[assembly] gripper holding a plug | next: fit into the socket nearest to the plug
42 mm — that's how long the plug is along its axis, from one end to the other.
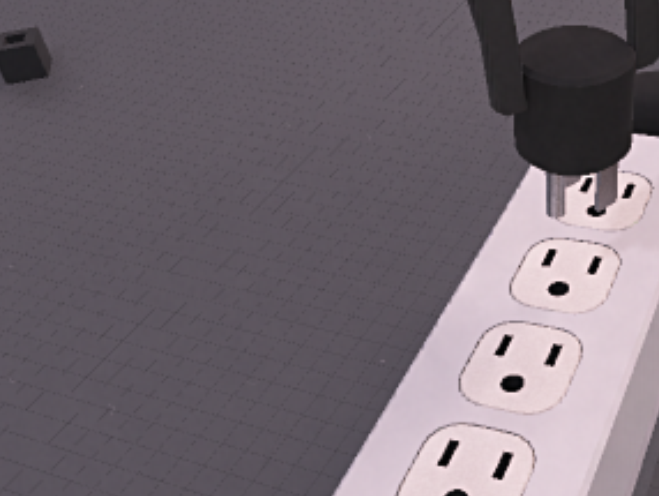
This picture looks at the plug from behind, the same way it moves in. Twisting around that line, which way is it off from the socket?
Clockwise.

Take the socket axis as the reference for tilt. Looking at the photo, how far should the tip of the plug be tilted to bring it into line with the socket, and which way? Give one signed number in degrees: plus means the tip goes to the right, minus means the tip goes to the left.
3.7°

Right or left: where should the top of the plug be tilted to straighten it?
left

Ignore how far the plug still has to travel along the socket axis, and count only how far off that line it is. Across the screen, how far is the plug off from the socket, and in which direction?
3 mm to the right

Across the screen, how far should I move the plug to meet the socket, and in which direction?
3 mm to the left

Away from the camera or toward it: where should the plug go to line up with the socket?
Toward it
